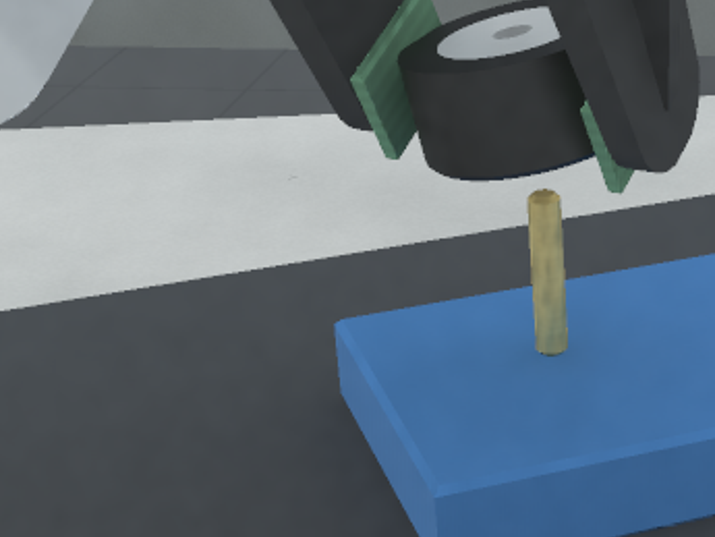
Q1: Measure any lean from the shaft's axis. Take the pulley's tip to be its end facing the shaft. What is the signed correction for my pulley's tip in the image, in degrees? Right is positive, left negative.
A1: -11°
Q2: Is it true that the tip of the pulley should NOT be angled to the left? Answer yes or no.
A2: no
